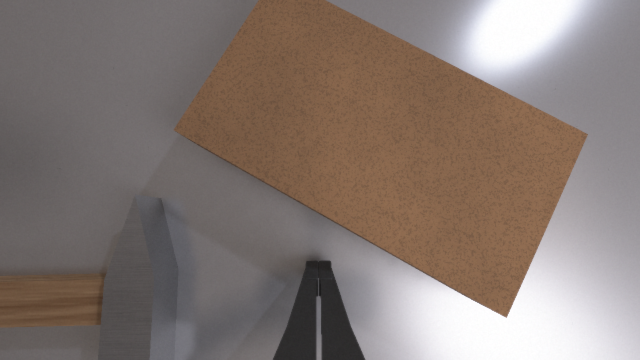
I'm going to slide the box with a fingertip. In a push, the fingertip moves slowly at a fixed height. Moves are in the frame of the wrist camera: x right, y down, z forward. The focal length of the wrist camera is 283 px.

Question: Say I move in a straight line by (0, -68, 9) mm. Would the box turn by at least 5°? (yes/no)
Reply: yes

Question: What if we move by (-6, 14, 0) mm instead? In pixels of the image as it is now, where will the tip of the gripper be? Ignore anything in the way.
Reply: (310, 290)
